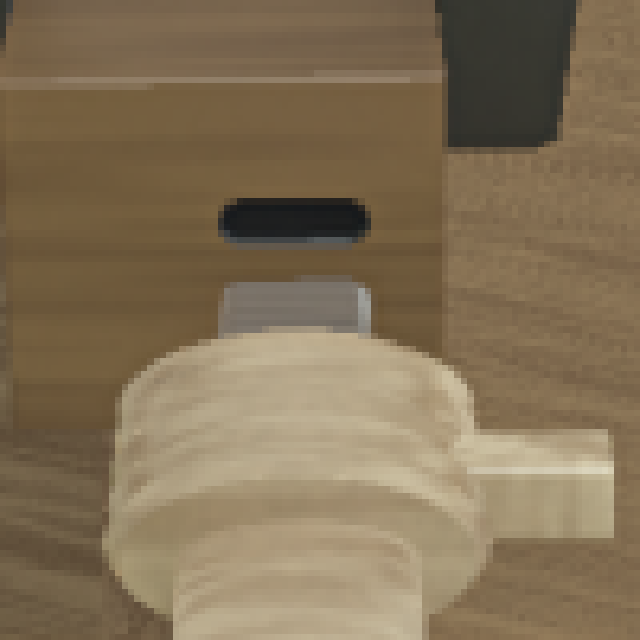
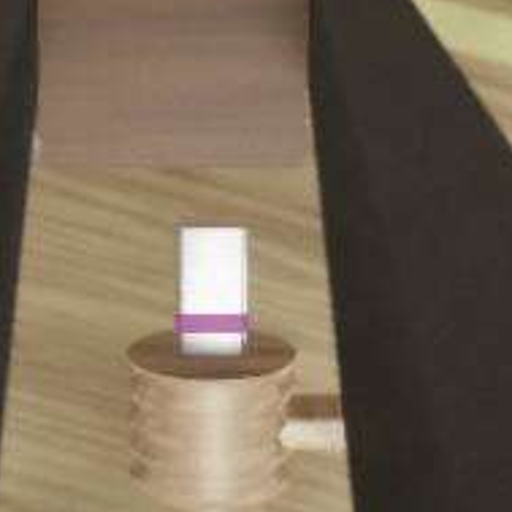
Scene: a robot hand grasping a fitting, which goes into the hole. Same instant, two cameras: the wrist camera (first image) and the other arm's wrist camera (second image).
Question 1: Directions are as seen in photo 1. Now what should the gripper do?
It's lined up and straight, so slide it straight in.
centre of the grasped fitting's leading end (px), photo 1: (294, 295)
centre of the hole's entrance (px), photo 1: (293, 222)
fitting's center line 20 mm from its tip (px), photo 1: (296, 488)
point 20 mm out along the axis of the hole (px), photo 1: (295, 395)
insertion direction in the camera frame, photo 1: [0.02, -0.36, 0.93]
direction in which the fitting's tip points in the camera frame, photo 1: [0.02, -0.36, 0.93]
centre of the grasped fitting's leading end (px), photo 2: (212, 222)
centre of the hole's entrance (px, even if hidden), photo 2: (213, 128)
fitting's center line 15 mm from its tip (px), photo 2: (211, 372)
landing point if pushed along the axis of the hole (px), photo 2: (213, 128)
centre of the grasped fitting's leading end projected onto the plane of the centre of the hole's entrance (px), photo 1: (293, 222)
